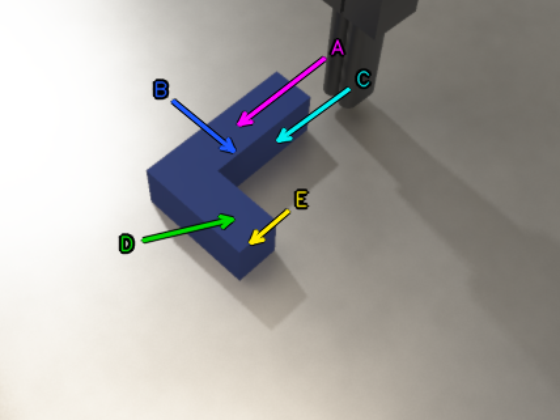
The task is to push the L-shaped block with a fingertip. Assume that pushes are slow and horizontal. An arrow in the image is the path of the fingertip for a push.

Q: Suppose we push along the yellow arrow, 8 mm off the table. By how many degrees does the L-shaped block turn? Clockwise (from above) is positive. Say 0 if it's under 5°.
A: 20
